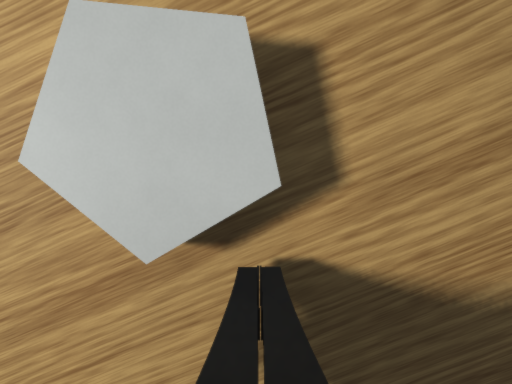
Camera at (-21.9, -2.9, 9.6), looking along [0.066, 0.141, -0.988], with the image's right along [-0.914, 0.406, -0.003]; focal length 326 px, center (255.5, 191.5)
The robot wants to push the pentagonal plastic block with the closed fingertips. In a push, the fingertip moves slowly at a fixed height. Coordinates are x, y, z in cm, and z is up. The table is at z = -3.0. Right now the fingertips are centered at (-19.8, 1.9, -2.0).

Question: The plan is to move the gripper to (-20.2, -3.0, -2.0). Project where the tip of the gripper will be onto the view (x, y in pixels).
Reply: (212, 158)

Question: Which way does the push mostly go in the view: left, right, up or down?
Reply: up

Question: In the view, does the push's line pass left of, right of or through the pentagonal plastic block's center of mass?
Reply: Right of it

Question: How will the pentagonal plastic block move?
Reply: It slides, and turns counterclockwise by about 10° (seen from above).
